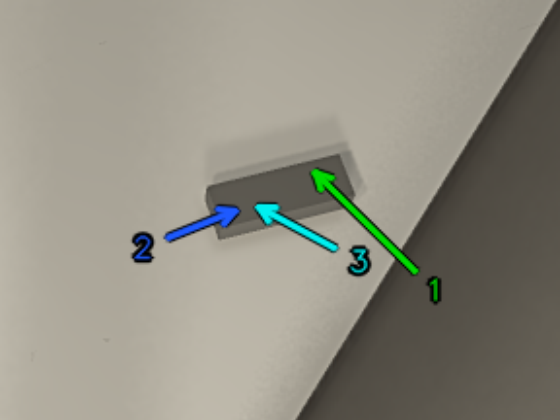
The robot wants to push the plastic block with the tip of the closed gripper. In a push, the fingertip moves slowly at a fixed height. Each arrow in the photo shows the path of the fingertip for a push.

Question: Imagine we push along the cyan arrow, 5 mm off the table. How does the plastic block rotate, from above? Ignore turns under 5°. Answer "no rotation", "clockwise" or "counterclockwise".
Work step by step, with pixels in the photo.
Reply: The push goes from (334, 248) to (258, 207).
In the photo, it goes mostly left.
The center of mass is at (279, 196).
The push's line passes below the center of mass.
Pushing left, below the center of mass, turns it clockwise.
Answer: clockwise
